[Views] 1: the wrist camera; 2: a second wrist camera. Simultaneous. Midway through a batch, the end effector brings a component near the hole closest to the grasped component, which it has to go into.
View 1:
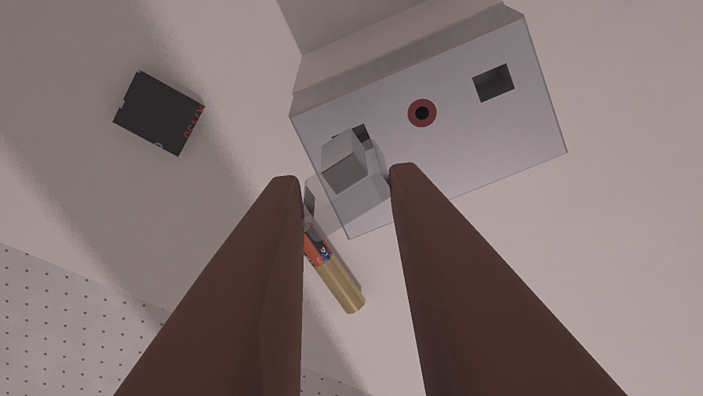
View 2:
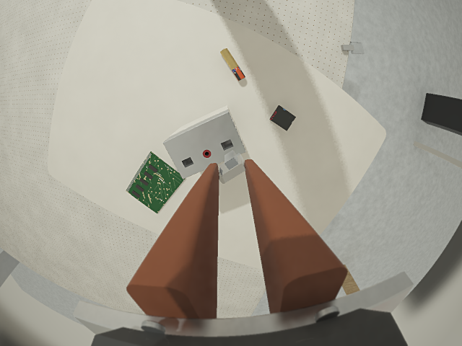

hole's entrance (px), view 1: (352, 142)
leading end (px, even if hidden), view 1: (342, 146)
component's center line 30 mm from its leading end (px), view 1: (345, 191)
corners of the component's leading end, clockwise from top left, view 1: (322, 145), (349, 127), (363, 146), (336, 164)
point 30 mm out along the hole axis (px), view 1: (355, 182)
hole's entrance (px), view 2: (227, 144)
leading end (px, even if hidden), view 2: (230, 155)
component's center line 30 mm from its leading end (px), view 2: (231, 169)
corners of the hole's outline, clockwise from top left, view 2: (220, 143), (230, 139), (233, 146), (223, 150)
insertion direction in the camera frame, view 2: [-0.04, -0.37, 0.93]
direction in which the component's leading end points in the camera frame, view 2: [-0.03, -0.38, 0.92]
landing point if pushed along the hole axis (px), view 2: (230, 149)
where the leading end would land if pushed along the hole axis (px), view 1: (342, 126)
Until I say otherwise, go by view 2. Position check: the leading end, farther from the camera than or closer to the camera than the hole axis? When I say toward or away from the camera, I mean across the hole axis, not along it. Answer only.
farther
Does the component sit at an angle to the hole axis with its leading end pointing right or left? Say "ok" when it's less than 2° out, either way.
ok
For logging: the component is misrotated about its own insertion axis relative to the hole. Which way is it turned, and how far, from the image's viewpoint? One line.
counterclockwise 10 degrees
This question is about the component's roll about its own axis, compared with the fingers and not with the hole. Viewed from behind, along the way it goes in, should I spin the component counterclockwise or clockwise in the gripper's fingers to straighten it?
clockwise
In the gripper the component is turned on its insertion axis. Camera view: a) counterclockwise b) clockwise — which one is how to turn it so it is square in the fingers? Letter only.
b
